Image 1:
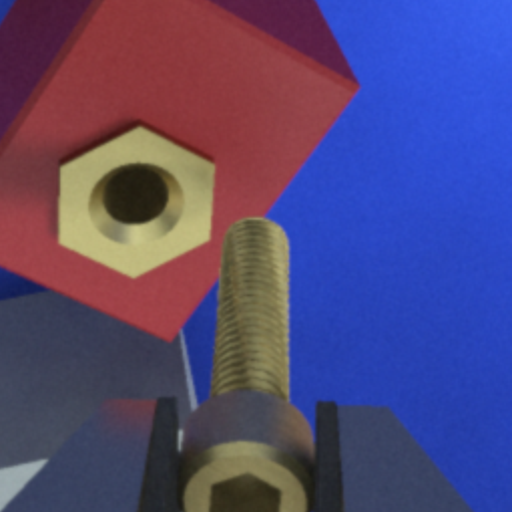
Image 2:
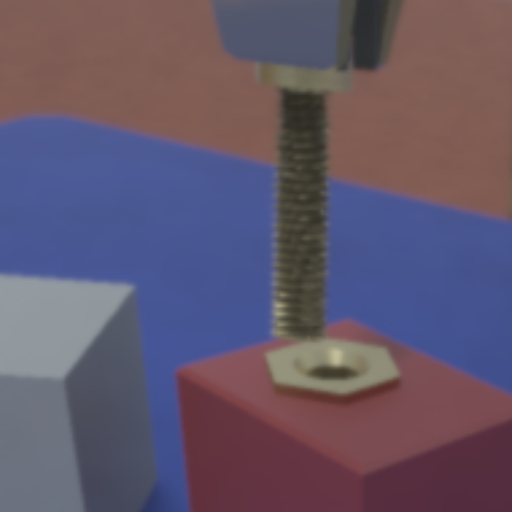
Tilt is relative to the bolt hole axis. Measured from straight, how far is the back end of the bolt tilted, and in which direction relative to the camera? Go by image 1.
2°, toward the camera
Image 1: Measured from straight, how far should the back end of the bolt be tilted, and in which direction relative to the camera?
2°, away from the camera
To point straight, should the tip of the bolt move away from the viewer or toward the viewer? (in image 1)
toward
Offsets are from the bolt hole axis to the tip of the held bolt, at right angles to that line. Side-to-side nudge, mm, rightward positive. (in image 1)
-13.3 mm
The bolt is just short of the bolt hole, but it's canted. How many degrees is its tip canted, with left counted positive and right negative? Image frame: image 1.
-10°
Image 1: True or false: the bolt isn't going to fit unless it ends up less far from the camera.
True
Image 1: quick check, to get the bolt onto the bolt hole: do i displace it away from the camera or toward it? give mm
toward the camera, 2.6 mm
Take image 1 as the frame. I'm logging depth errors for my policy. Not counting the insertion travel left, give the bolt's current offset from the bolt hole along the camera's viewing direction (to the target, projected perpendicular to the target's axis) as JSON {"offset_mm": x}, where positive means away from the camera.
{"offset_mm": 2.6}
